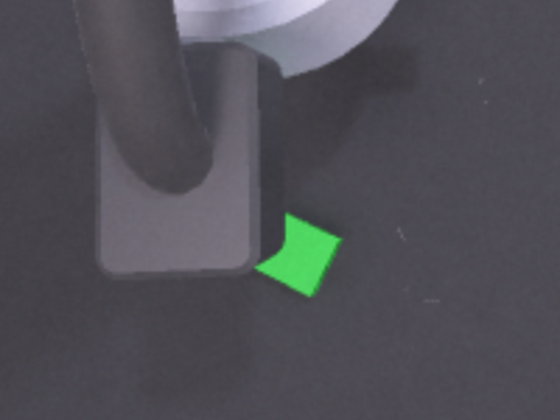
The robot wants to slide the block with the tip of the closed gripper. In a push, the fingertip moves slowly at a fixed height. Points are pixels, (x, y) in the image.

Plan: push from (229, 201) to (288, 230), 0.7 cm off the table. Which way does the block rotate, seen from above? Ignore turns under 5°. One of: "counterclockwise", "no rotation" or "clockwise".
clockwise
